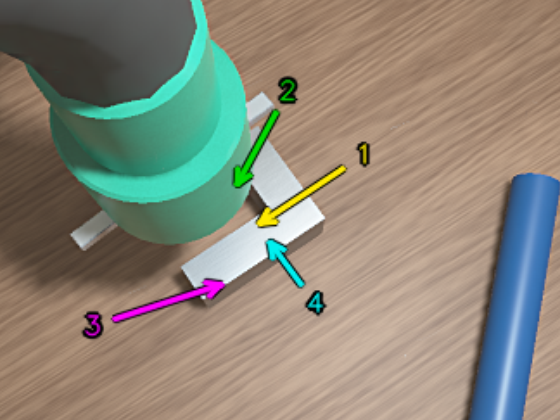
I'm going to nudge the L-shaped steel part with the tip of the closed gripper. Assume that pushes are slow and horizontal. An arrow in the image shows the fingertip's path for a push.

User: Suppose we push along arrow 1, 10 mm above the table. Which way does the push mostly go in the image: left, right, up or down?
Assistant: left

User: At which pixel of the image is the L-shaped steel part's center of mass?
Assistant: (258, 222)

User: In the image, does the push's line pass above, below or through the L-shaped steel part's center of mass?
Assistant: Through it

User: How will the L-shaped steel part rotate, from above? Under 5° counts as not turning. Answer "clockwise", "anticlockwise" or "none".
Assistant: none
